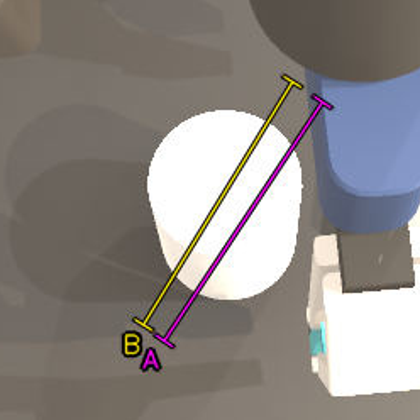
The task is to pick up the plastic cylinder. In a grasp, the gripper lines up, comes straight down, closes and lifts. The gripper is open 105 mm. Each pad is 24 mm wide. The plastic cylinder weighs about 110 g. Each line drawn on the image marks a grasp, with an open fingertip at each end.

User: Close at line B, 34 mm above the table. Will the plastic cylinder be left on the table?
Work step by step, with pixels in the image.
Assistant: Open fingertips: (143, 324) and (292, 81)
Way in: clear.
The fingers overlap it by 26 mm from their tips.
Width at the pads: 51 mm
Once gripped, the pads press on it head-on.
Weight: about 110 g
Center of mass: (226, 210), 3 mm horizontally from the middle of where it's gripped
The pads can hold that.
Answer: No
